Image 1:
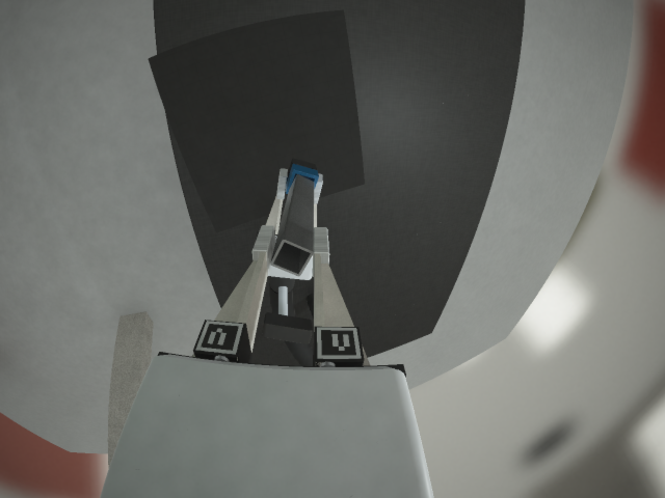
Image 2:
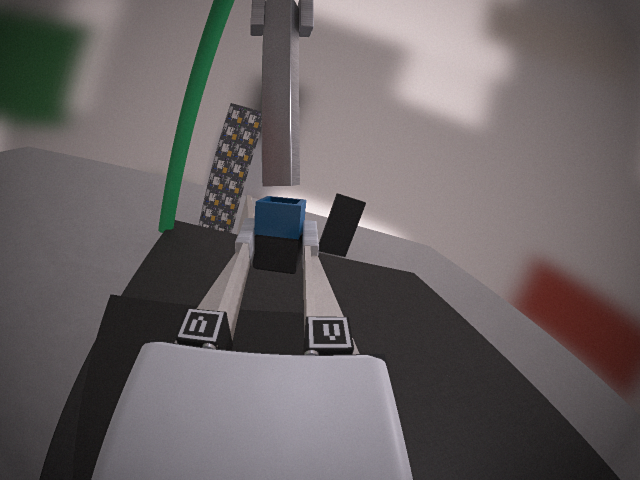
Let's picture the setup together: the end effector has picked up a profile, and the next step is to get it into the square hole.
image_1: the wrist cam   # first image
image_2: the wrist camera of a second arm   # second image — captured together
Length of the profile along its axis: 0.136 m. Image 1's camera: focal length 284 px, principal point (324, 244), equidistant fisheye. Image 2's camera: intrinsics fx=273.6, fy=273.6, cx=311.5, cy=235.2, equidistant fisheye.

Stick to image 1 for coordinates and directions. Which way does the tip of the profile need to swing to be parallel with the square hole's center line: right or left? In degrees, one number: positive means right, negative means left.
-4.8
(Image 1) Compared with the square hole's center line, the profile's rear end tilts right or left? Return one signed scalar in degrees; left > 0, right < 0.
4.8
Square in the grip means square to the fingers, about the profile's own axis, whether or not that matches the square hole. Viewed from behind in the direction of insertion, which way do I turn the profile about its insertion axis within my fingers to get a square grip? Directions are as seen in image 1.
Anticlockwise
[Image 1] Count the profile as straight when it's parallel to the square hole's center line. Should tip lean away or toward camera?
toward
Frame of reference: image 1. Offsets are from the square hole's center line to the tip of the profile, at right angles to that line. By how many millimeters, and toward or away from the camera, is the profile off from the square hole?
3 mm toward the camera.
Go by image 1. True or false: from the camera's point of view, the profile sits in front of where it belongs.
True
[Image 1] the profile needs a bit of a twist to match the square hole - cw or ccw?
ccw
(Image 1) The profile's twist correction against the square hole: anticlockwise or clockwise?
The twist correction is anticlockwise.
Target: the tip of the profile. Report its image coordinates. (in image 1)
(301, 186)
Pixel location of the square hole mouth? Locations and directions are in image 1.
(302, 185)
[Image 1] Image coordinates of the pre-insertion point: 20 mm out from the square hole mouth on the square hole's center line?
(303, 192)
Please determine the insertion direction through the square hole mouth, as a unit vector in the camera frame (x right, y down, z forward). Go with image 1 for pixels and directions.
[-0.12, -0.55, 0.83]
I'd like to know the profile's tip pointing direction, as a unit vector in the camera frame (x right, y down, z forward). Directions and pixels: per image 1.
[-0.03, -0.50, 0.87]
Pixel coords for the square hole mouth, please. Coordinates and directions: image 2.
(282, 200)
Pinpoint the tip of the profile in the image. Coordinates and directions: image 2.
(281, 185)
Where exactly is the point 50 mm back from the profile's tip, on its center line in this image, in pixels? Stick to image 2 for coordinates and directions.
(280, 110)
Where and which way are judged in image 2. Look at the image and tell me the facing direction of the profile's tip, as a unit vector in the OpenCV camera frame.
[0.01, 0.97, 0.22]
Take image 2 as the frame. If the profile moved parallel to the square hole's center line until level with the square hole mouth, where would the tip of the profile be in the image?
(280, 199)
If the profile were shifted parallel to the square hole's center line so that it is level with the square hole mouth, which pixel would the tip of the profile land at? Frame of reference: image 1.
(301, 183)
